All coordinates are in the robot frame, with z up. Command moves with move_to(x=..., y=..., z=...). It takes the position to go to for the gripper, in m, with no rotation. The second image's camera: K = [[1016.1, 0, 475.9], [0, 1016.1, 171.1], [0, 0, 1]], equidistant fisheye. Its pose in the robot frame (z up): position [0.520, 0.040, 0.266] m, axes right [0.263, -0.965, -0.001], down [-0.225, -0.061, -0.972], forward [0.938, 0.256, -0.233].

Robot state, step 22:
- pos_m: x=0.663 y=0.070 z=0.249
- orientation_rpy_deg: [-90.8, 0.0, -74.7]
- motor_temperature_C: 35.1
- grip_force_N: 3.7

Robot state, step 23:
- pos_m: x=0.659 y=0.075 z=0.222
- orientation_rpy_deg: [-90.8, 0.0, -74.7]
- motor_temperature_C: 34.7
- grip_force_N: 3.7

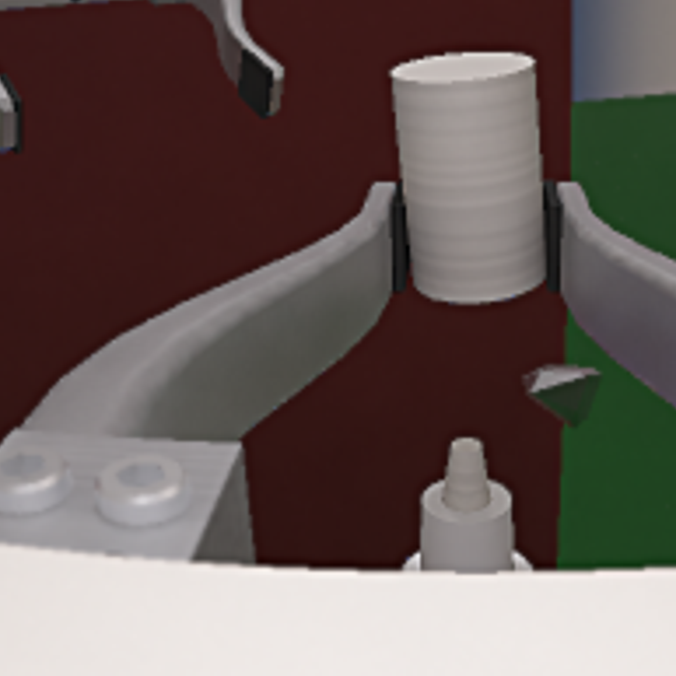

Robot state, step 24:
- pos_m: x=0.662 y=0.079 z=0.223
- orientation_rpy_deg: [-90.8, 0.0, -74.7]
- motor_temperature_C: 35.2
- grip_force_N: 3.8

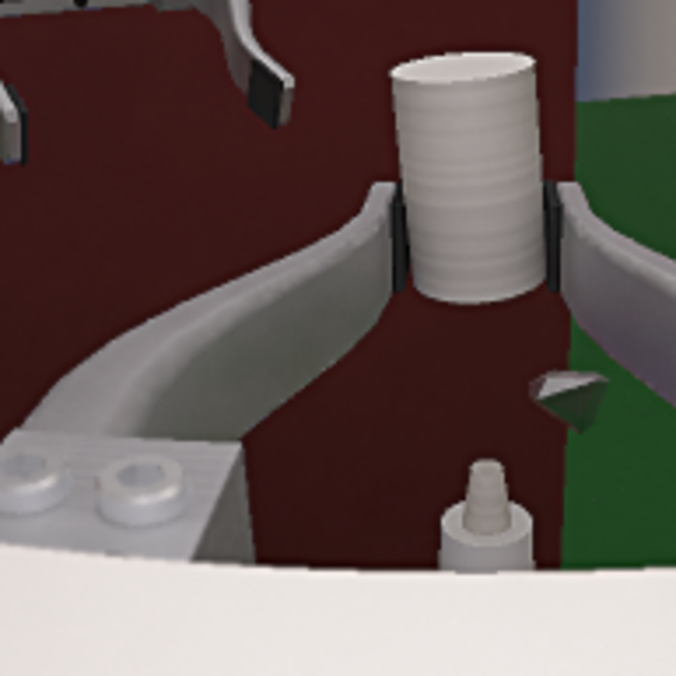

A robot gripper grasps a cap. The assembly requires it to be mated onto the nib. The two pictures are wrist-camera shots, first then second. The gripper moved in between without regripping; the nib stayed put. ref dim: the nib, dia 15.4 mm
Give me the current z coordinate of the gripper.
0.223
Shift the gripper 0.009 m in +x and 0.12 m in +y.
move_to(x=0.671, y=0.199, z=0.223)
